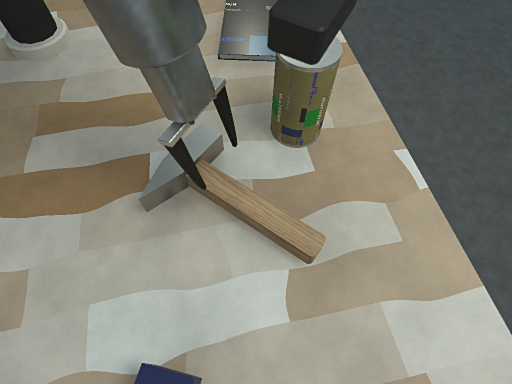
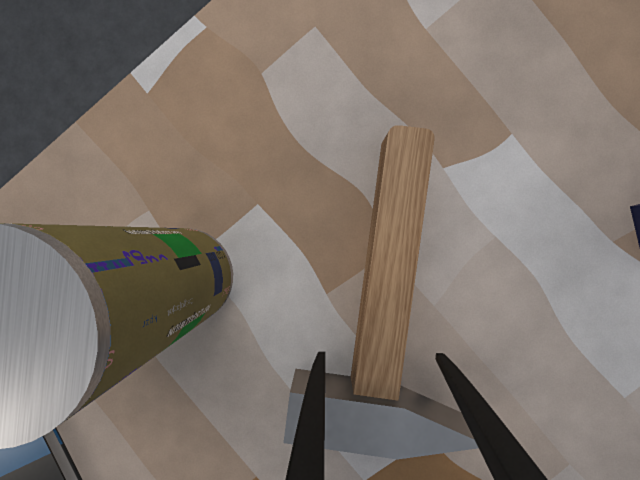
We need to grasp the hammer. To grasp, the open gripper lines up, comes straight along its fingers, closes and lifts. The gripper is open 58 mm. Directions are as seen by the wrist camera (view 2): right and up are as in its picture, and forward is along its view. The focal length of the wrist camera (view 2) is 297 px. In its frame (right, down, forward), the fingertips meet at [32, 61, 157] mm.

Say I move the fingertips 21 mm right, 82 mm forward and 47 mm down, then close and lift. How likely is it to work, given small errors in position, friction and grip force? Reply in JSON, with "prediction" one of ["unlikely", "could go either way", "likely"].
{"prediction": "unlikely"}

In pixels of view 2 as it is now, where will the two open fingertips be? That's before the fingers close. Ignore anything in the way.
[349, 374] and [421, 375]

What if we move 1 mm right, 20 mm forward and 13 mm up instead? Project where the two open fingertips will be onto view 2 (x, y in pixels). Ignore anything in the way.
[326, 319] and [423, 320]

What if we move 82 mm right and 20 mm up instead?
[479, 316] and [590, 317]

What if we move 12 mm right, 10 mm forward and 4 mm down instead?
[346, 354] and [450, 356]

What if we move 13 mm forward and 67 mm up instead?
[325, 229] and [426, 229]
